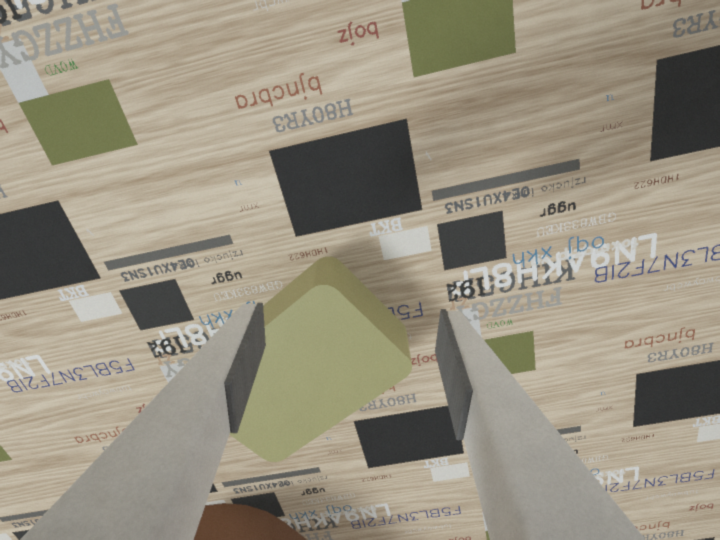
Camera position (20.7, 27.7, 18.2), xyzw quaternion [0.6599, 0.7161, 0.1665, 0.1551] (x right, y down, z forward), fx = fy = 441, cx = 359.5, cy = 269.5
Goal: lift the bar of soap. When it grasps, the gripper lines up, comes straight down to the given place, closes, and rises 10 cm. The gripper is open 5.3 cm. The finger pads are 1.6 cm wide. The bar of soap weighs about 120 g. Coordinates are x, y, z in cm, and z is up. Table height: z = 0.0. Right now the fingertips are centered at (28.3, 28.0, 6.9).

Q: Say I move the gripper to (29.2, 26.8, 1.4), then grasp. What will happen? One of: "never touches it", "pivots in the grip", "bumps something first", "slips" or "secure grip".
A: slips

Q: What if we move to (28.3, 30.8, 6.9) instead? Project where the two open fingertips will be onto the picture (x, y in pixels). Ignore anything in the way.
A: (358, 330) and (528, 336)

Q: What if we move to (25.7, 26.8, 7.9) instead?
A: (208, 259) and (413, 267)

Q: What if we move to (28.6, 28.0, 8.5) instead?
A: (253, 367) and (444, 373)

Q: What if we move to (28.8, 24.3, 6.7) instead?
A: (148, 326) and (318, 331)

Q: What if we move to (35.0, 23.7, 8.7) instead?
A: (127, 513) and (286, 518)

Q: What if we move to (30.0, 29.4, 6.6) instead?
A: (309, 365) and (469, 370)

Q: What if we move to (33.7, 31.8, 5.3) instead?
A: (372, 423) and (506, 427)
